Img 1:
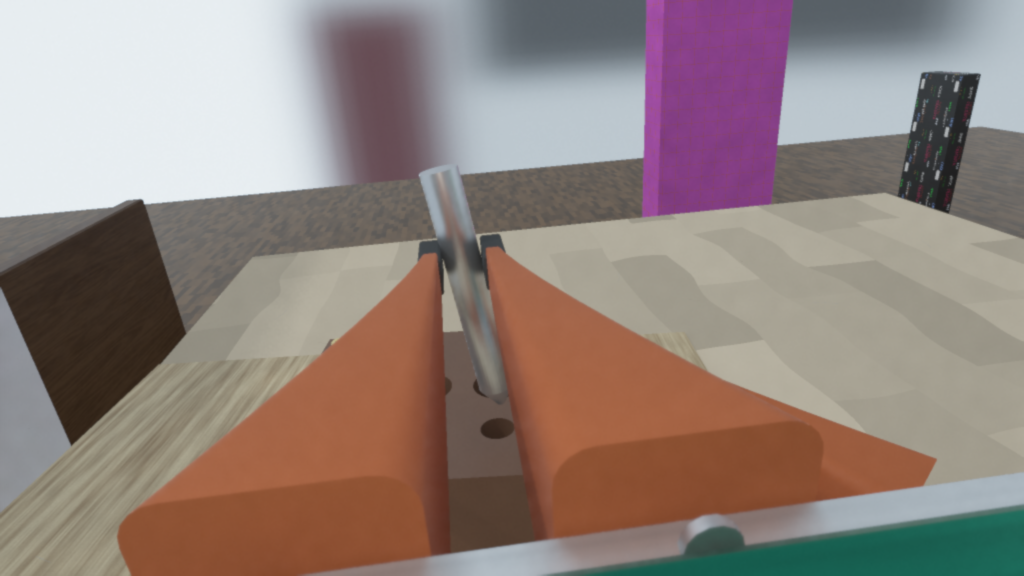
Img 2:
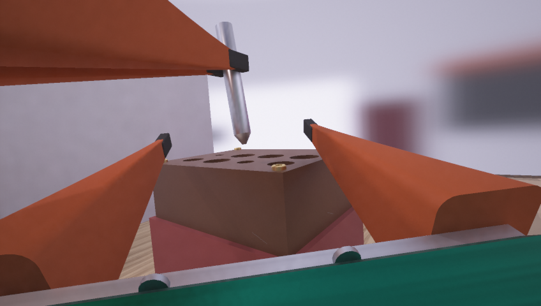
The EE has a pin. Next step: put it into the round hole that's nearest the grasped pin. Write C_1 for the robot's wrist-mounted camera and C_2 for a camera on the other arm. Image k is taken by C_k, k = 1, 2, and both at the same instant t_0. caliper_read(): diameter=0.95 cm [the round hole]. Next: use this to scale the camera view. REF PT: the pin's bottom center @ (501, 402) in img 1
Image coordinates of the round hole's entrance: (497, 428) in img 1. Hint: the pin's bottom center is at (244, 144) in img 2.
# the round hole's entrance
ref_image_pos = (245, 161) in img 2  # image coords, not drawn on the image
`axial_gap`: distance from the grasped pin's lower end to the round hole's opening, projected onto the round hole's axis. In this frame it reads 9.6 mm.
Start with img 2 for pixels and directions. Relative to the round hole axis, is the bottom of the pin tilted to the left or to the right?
Right
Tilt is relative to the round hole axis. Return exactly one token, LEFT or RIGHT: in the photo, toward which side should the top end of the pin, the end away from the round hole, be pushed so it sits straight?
RIGHT
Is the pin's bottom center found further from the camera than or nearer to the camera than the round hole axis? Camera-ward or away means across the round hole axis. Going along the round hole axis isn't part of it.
Nearer
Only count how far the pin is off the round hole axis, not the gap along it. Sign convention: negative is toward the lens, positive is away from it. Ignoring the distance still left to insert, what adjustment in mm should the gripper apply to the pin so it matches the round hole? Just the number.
2.5
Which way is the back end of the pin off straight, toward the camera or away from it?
Away from the camera, by 7.0°.
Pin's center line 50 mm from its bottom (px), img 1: (453, 225)
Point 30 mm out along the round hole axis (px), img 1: (488, 331)
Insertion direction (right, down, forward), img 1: [0.07, 0.92, 0.39]
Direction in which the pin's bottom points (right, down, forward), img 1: [0.22, 0.91, 0.36]
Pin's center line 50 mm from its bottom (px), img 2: (228, 51)
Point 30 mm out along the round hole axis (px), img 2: (241, 105)
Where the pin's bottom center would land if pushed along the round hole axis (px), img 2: (245, 162)
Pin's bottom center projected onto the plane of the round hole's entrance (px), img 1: (503, 431)
